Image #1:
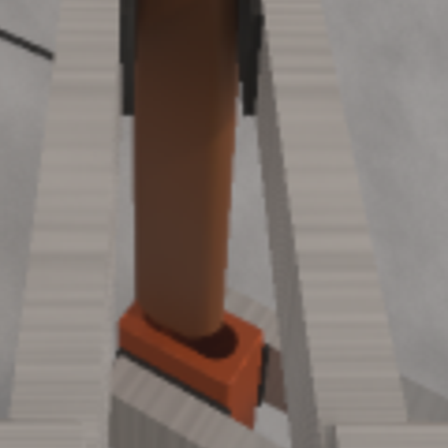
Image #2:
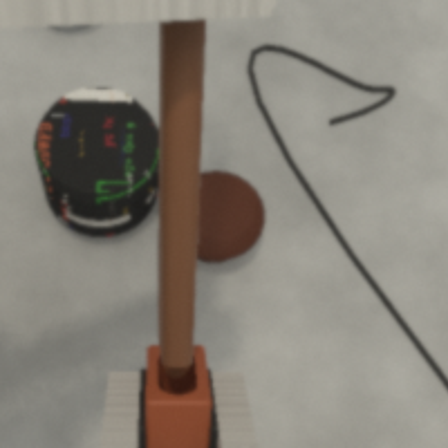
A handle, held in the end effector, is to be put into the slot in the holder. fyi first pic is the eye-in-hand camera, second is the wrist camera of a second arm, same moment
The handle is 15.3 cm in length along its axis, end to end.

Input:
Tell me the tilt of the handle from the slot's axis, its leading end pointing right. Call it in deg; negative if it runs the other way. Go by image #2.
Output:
-0.1
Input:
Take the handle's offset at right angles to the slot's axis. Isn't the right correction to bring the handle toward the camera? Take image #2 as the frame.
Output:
Yes
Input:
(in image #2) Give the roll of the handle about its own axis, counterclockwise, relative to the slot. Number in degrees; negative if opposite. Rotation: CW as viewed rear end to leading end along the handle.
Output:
3.4
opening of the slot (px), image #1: [190, 326]
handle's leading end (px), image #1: [177, 322]
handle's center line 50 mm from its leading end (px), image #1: [184, 89]
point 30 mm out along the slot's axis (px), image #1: [194, 197]
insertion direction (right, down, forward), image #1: [0.00, 0.82, 0.57]
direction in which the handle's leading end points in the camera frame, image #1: [0.00, 0.82, 0.57]
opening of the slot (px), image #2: [177, 371]
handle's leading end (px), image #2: [174, 365]
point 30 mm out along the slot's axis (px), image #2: [180, 217]
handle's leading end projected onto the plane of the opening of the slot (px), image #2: [174, 365]
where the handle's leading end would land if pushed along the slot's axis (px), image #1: [177, 322]
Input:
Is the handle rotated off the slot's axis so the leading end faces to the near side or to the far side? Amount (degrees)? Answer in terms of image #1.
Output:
near side, 0.1 degrees
